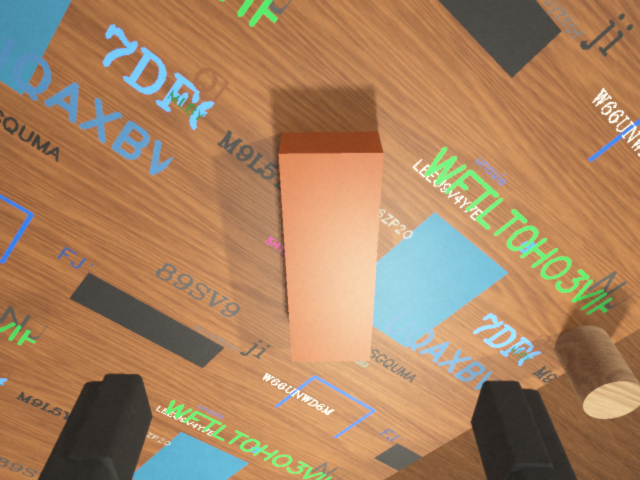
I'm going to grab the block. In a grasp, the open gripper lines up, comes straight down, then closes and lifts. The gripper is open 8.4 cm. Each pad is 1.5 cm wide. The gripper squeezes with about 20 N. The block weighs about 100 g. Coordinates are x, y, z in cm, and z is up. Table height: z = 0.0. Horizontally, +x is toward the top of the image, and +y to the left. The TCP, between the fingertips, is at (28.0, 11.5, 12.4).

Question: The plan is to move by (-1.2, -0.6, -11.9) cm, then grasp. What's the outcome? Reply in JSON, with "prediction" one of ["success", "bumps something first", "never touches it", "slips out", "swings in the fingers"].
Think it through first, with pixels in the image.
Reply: Open fingertips: (239, 203) and (418, 207)
Their height above the table: 0.5 cm
Way in: clear.
The fingers overlap it by 1.7 cm from their tips.
Width at the pads: 4.2 cm
Once gripped, the pads press on it head-on.
Weight: about 100 g
Center of mass: (330, 258), 2.6 cm horizontally from the middle of where it's gripped
The pads can hold that.
Answer: {"prediction": "success"}
